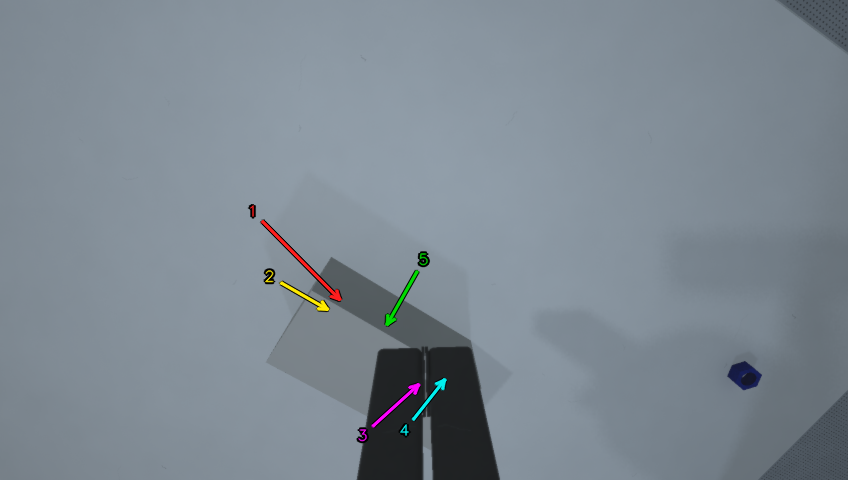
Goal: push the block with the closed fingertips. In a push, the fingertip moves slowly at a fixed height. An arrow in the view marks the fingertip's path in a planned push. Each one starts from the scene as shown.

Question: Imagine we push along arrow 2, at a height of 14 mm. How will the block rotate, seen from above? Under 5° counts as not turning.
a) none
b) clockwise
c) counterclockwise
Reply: a

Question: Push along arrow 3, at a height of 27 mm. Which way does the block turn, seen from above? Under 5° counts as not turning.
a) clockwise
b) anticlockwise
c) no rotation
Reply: b

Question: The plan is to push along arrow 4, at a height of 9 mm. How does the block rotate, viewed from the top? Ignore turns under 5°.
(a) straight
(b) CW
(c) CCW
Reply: c
